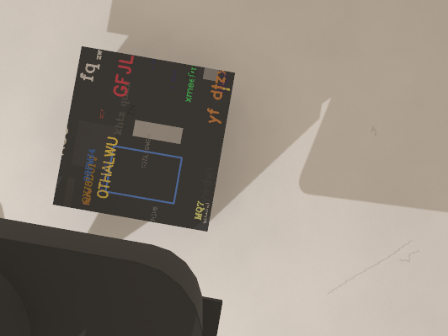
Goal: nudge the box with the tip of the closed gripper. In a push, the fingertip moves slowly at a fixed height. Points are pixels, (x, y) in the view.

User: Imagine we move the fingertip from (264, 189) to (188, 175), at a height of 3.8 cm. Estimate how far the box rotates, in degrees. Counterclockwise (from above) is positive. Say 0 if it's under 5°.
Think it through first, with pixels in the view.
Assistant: In the view, it goes mostly left.
The center of mass is at (149, 143).
The push's line passes below the center of mass.
Pushing left, below the center of mass, turns it clockwise.
Answer: -8
